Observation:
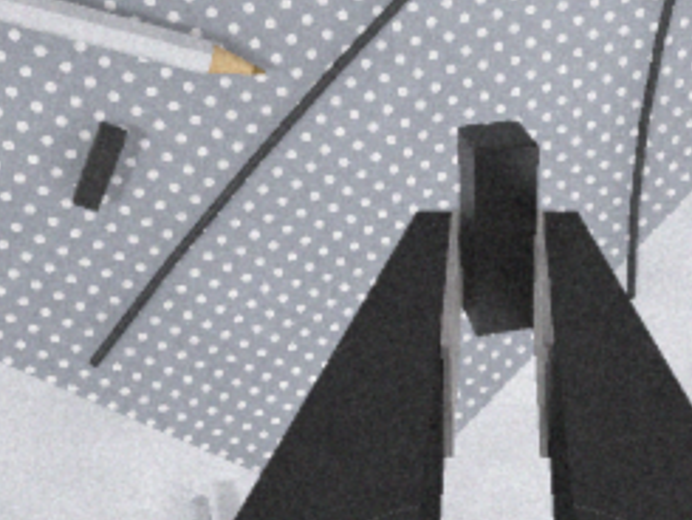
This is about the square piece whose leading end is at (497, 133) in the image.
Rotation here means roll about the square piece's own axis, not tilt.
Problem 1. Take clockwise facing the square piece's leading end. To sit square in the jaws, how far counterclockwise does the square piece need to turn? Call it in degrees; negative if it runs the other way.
-16
